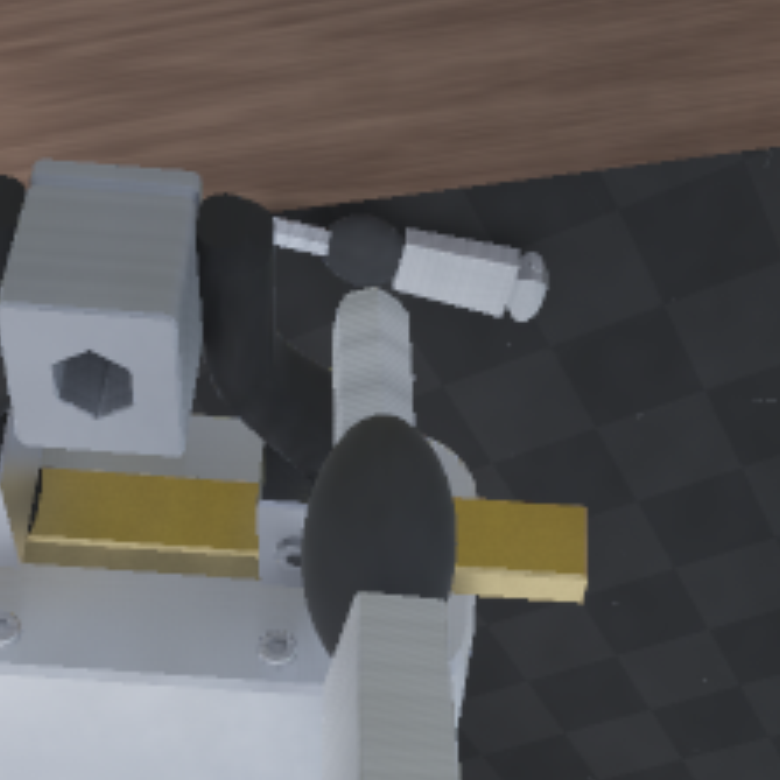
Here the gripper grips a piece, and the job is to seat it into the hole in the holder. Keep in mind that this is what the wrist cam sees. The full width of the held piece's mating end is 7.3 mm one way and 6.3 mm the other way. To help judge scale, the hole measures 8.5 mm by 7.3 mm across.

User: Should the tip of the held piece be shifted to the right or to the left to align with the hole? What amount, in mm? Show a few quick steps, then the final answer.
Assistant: Tip at (369, 308), hole at (93, 385)
Gap along the axis ≈ 1.2 mm
Pushed straight in, it lands at (370, 299)
Its miss has a component of 261.1 px to the right
Scale that way ≈ 10.79 px/mm
Offset = 261.1 / 10.79 = 24.2 mm
Answer: Left, 24.2 mm
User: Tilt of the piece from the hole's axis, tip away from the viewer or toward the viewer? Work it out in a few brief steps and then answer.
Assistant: Tip at (369, 308)
30 mm back along its center line: (379, 583)
If it were straight, that would be at (350, 552)
The difference has a component of 29.1 px away from the viewer
At about 8.4 px/mm, that's 29.1 / 8.4 = 3.5 mm
Its rear end leans asin(3.5 / 30) = 7° that way, so its tip points toward the viewer
Answer: Toward
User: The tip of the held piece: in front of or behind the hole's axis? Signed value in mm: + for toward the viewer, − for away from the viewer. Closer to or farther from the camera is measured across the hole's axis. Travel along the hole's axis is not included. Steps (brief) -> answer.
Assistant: Tip at (369, 308), hole at (93, 385)
Gap along the axis ≈ 1.2 mm
Pushed straight in, it lands at (370, 299)
Its miss has a component of 135.8 px toward the viewer
Scale that way ≈ 8.27 px/mm
Offset = 135.8 / 8.27 = 16.4 mm
Answer: 16.4
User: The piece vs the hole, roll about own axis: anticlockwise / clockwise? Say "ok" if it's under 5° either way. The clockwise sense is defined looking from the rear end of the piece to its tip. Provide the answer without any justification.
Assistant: Clockwise
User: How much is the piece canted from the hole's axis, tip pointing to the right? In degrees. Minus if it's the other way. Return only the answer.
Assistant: -6
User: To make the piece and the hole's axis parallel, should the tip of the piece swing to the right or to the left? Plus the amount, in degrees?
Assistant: Right, 6°
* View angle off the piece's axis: 47°
